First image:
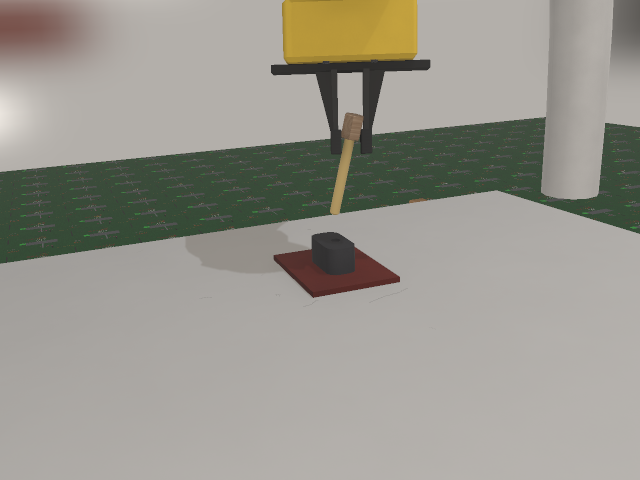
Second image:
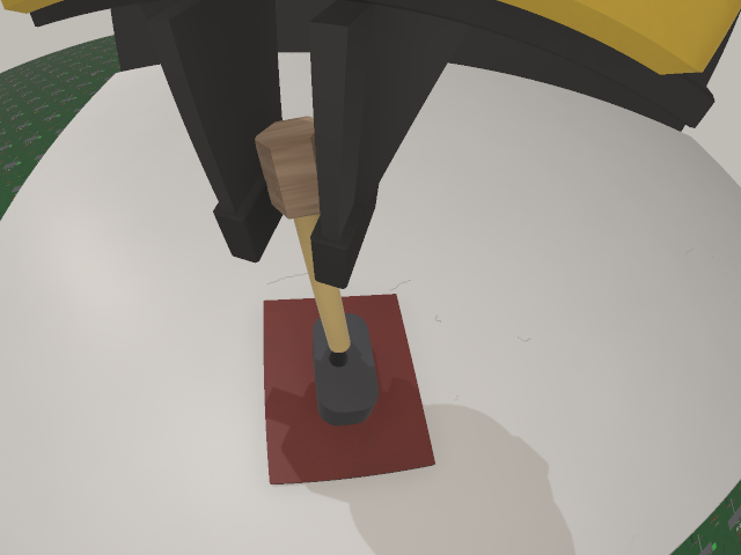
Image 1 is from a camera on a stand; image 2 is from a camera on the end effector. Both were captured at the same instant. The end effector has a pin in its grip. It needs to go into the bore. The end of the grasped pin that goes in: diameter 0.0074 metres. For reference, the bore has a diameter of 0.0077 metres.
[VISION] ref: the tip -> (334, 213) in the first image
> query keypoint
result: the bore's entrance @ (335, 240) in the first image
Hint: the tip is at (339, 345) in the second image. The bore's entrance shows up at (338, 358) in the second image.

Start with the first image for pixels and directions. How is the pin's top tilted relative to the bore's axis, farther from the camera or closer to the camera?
Closer
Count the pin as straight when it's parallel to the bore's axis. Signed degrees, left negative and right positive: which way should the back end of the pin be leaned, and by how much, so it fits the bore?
-12°
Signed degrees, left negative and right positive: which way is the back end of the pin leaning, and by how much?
+12°
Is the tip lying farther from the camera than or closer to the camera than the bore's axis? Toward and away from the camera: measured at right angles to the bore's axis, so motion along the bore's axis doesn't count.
Farther
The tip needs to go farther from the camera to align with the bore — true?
No
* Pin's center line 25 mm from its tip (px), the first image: (340, 182)
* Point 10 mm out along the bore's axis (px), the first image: (335, 227)
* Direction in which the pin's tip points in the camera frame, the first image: [-0.18, 0.92, 0.34]
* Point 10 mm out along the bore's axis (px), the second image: (340, 347)
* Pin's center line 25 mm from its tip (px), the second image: (328, 298)
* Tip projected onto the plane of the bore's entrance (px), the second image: (336, 368)
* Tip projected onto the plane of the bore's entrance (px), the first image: (334, 238)
